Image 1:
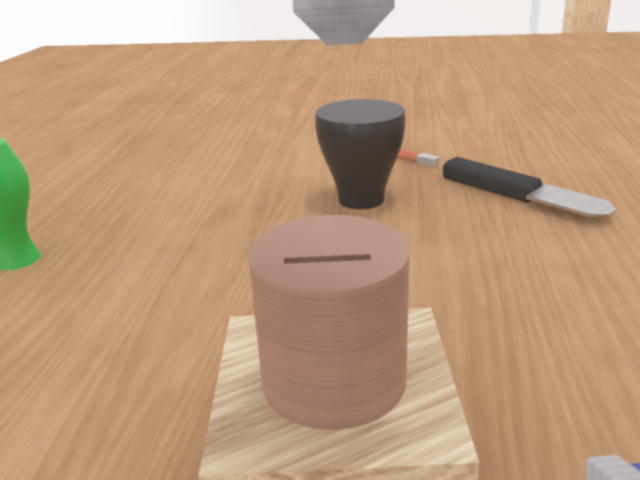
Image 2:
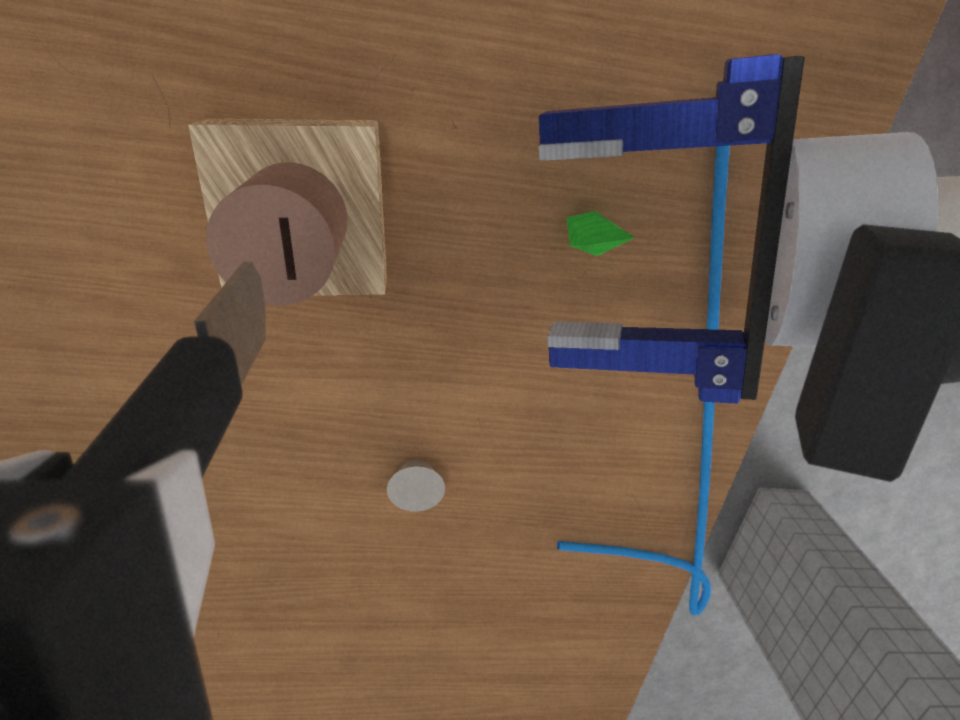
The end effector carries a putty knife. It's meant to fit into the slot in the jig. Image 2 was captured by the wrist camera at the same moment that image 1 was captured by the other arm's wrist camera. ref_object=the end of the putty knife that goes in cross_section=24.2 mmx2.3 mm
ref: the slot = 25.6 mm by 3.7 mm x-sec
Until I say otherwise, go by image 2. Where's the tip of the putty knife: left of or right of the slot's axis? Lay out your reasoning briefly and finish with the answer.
Tip at (261, 291), slot at (287, 249)
Gap along the axis ≈ 62.3 mm
Pushed straight in, it lands at (298, 233)
Its miss has a component of 13.3 px right
Scale that way ≈ 2.59 px/mm
Offset = 13.3 / 2.59 = 5.1 mm
So: right

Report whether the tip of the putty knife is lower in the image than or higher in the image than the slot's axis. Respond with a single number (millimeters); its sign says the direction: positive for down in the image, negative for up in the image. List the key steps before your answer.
Tip at (261, 291), slot at (287, 249)
Gap along the axis ≈ 62.3 mm
Pushed straight in, it lands at (298, 233)
Its miss has a component of 15.9 px up in the image
Scale that way ≈ 2.52 px/mm
Offset = 15.9 / 2.52 = 6.3 mm
So: -6.3

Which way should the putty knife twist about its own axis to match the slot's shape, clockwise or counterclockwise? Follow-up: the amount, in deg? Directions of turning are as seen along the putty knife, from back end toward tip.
0°

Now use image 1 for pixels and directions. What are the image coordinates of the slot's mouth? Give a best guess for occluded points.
(327, 258)

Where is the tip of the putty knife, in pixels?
(344, 44)

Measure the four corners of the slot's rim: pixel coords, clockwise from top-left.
(284, 257), (370, 253), (371, 259), (283, 263)

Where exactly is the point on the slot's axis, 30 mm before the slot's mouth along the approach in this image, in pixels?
(323, 163)

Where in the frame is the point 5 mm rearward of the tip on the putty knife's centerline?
(344, 22)

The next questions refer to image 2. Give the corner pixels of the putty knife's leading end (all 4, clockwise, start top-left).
(257, 278), (261, 278), (265, 305), (261, 305)

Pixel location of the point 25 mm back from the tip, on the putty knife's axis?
(238, 327)

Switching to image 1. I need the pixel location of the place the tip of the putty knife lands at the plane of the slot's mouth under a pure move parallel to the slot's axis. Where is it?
(350, 266)
